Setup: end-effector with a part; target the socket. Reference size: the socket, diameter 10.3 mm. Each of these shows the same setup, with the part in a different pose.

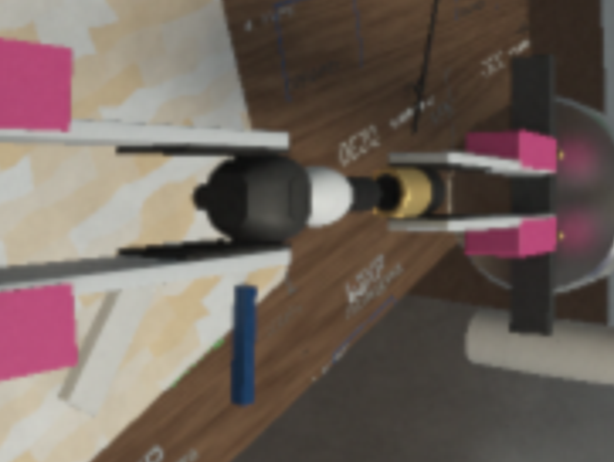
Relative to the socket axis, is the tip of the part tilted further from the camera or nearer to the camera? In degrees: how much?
0°
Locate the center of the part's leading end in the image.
[366, 193]
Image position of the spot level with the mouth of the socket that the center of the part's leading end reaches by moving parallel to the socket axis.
[385, 193]

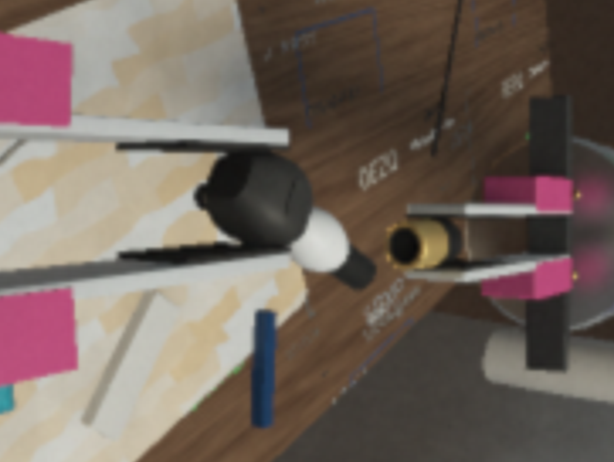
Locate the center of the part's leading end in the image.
[361, 274]
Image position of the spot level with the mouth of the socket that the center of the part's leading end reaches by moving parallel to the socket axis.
[404, 266]

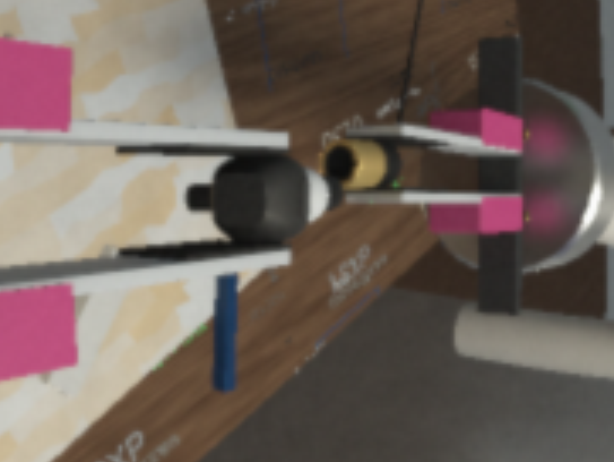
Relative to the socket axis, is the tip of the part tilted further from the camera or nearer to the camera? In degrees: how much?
Further, 15°
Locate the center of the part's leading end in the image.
[328, 193]
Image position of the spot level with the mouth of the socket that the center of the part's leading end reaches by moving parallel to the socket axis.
[344, 192]
